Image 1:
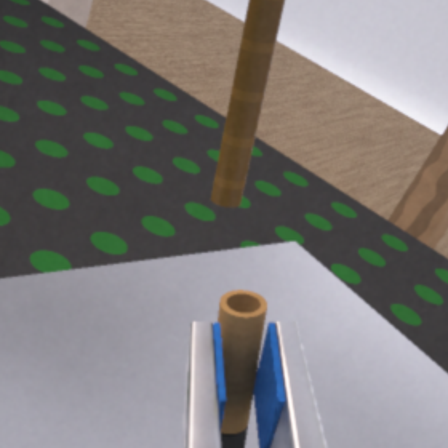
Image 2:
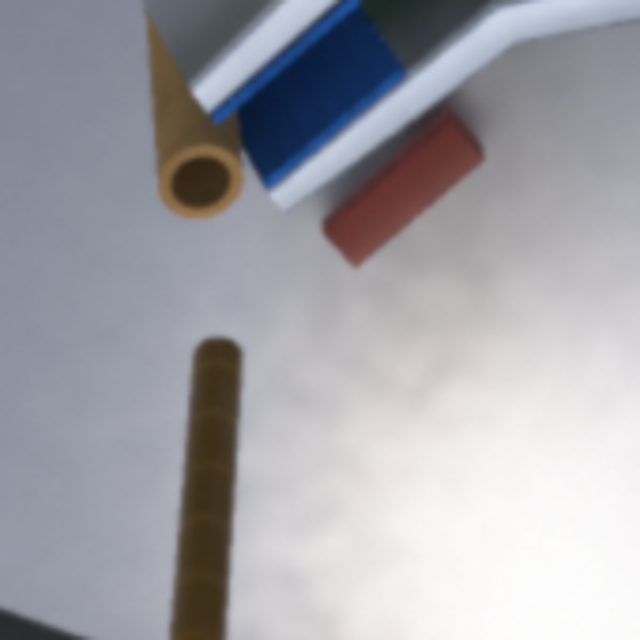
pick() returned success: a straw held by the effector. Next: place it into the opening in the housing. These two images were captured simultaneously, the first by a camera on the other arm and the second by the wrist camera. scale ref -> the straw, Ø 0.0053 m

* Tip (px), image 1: [225, 201]
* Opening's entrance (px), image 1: [243, 303]
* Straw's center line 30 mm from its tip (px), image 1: [264, 10]
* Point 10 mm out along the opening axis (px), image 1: [249, 257]
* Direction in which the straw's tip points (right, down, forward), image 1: [-0.12, 0.79, 0.61]
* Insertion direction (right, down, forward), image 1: [-0.01, 0.75, 0.66]
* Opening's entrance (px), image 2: [200, 183]
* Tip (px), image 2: [218, 356]
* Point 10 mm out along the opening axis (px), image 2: [206, 247]
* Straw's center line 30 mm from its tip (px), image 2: [202, 574]
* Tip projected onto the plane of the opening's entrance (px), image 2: [206, 225]
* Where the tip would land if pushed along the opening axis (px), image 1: [216, 295]
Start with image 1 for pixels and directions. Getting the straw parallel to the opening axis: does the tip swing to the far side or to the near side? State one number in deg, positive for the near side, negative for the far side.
-5
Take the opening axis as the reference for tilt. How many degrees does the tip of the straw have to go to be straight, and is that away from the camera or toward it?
5°, away from the camera
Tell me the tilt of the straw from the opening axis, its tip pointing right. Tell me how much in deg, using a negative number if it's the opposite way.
-6
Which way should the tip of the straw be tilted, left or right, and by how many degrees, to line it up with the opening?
Right, 6 degrees
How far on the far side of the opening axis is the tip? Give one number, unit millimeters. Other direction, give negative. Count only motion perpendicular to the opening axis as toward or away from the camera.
2
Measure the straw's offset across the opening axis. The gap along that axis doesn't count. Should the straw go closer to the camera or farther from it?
Closer
